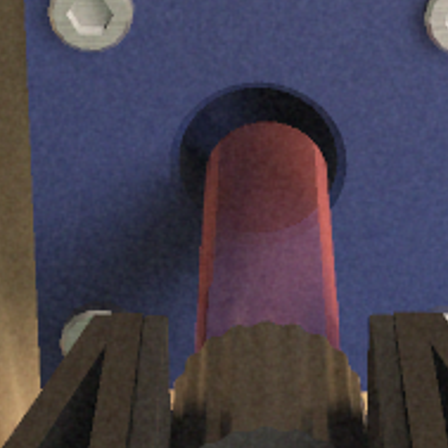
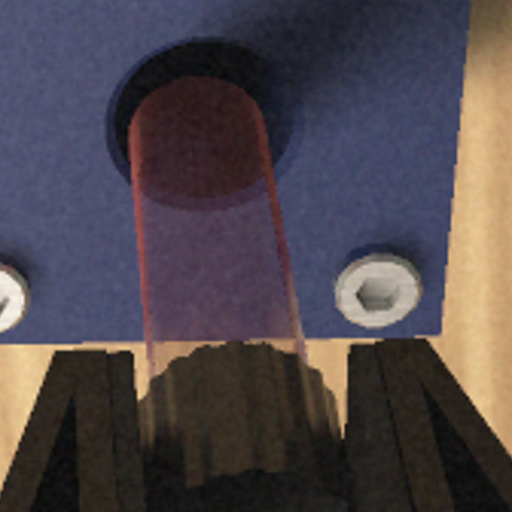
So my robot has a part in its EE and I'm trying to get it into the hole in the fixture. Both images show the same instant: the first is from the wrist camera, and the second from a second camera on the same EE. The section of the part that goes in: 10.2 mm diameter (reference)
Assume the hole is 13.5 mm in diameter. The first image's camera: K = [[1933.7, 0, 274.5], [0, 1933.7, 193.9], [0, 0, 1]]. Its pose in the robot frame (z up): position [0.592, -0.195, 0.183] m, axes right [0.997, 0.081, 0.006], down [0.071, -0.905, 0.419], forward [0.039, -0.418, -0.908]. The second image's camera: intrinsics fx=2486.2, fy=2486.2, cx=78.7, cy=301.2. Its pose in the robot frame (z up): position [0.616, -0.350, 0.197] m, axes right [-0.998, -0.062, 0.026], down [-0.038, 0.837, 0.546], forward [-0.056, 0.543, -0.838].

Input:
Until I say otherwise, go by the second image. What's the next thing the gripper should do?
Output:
It's lined up and straight, so slide it straight in.
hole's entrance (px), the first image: [257, 164]
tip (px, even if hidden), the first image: [266, 173]
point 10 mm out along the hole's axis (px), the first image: [257, 215]
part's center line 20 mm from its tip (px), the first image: [267, 284]
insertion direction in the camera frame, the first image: [-0.01, -0.42, 0.91]
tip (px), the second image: [196, 131]
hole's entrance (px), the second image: [204, 125]
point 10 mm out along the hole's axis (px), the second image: [214, 194]
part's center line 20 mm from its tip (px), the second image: [215, 275]
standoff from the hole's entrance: 1 mm
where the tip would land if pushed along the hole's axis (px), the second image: [195, 123]
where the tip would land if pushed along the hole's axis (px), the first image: [266, 167]

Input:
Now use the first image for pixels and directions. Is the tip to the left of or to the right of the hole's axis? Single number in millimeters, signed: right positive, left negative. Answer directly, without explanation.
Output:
1

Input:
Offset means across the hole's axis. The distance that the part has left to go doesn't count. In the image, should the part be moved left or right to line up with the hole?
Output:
Left
